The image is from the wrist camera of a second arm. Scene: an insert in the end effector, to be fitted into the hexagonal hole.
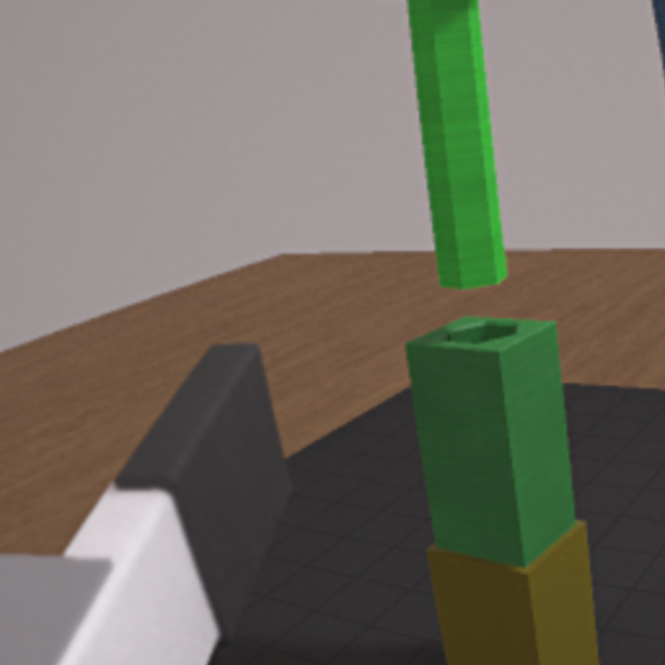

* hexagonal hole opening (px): (480, 331)
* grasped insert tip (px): (473, 281)
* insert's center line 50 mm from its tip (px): (455, 121)
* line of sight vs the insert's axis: 78.4°
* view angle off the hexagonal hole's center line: 75.2°
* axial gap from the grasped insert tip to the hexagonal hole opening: 17 mm
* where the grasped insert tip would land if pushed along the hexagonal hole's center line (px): (479, 333)
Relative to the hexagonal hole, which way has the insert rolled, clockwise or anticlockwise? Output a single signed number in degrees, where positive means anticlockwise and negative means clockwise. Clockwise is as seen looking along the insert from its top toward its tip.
-12.3
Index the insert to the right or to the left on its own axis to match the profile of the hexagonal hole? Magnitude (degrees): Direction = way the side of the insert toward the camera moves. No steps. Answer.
right, 12.3°
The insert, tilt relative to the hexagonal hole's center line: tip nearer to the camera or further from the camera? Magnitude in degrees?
0.0°
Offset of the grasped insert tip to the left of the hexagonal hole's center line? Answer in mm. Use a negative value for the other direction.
0
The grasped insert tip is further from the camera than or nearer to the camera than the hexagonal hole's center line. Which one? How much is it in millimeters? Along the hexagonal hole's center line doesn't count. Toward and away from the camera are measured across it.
Unclear from this view: somewhere between 11 mm nearer and 3 mm further. I'd look again from closer, or from another side.
